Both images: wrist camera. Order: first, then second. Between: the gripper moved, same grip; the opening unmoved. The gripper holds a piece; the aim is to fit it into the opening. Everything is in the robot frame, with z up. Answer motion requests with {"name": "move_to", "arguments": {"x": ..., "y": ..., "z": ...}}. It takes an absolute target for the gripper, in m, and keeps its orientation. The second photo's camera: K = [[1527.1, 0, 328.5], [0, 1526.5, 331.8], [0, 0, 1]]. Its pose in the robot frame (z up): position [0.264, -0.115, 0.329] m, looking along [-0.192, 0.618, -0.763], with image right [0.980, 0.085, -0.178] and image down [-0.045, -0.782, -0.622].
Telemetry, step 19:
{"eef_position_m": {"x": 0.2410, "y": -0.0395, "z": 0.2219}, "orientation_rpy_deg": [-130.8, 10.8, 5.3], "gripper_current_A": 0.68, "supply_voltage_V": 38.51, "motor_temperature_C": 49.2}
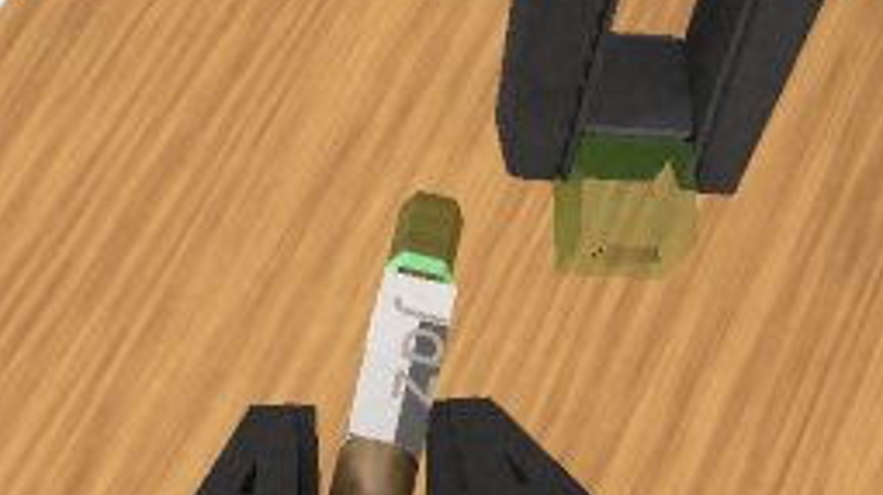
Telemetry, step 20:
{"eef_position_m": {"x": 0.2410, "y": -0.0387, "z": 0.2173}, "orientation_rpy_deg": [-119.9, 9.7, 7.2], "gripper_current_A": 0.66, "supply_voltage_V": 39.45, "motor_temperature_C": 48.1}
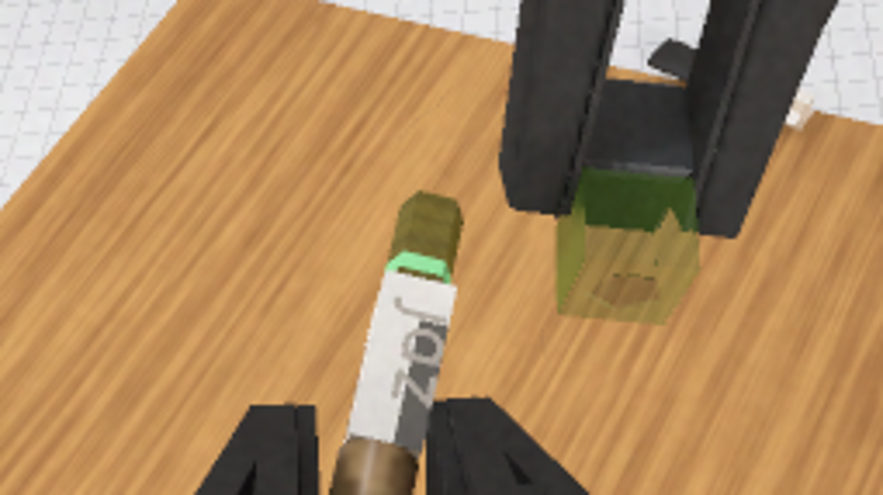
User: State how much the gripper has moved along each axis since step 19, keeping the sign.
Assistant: {"x": 0.0000, "y": 0.0008, "z": -0.0046}

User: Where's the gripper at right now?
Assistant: {"x": 0.2410, "y": -0.0387, "z": 0.2173}
